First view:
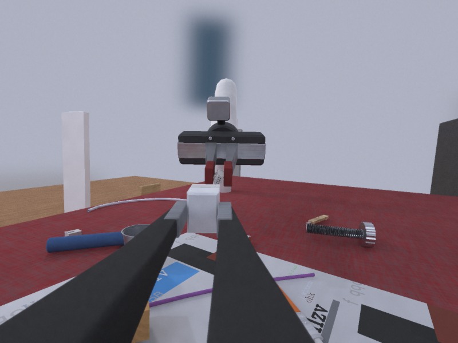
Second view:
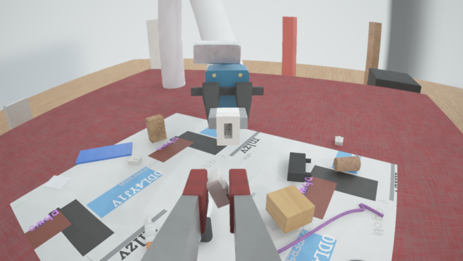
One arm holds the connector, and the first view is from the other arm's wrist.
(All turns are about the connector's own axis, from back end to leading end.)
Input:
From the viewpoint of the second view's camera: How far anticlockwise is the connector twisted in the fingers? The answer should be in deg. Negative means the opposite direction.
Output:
24
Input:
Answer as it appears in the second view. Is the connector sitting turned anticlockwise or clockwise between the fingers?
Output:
anticlockwise
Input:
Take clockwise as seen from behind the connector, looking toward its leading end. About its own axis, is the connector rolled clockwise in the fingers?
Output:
no
